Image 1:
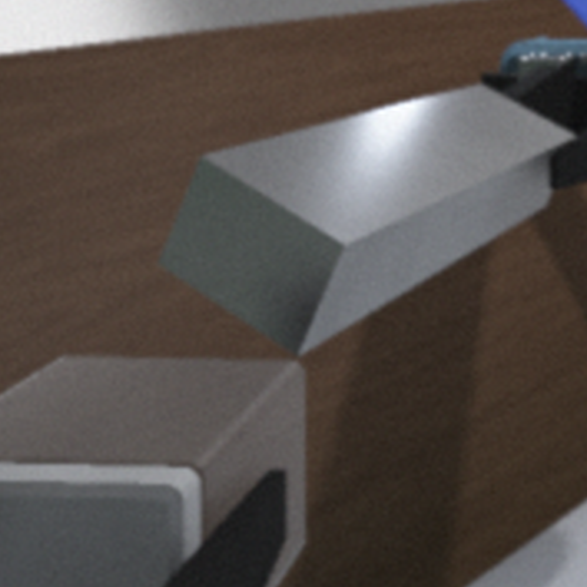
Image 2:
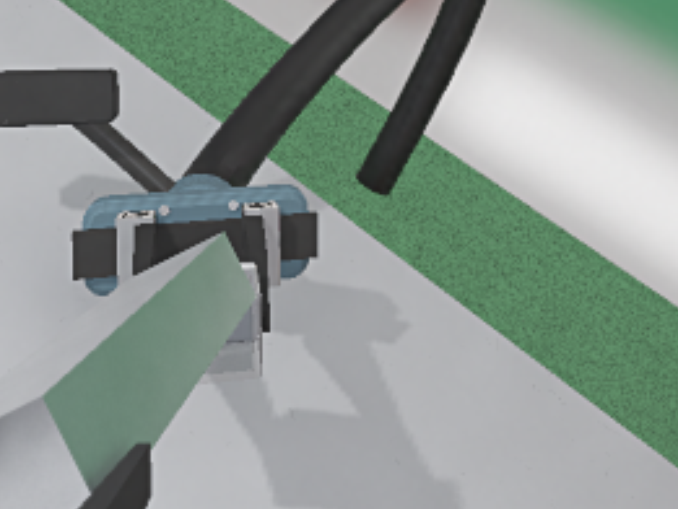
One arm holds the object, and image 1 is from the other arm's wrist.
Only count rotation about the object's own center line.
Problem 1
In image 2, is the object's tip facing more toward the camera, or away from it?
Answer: away
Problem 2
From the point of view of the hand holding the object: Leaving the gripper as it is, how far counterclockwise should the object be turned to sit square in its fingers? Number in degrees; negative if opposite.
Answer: -25.2
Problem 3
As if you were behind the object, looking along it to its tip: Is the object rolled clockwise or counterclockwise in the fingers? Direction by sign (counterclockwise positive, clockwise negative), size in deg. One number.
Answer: 25.2
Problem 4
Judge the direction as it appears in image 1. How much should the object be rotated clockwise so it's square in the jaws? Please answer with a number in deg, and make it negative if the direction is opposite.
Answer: -25.2
